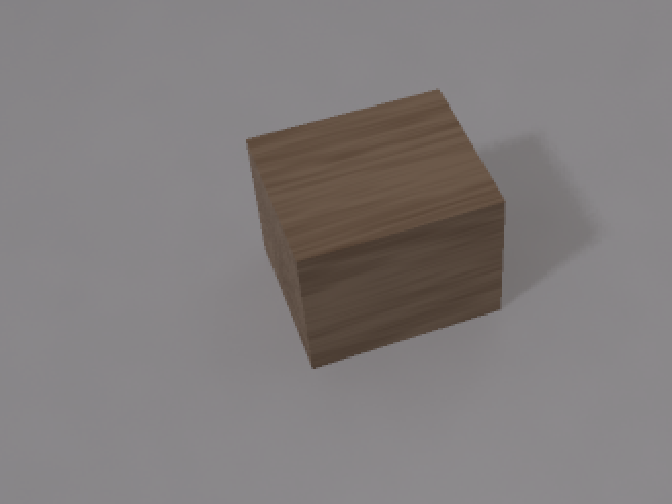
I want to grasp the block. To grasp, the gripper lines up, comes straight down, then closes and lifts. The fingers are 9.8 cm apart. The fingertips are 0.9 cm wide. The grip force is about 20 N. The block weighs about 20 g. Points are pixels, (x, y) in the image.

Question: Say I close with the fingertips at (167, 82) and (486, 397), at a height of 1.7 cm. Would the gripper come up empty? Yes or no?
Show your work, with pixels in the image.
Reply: Way in: clear.
The fingers overlap it by 1.2 cm from their tips.
Width at the pads: 3.4 cm
Once gripped, the pads press on it about 10° from head-on.
Weight: about 20 g
Center of mass: (376, 227), 1.1 cm horizontally from the middle of where it's gripped
The pads can hold that.
Answer: No
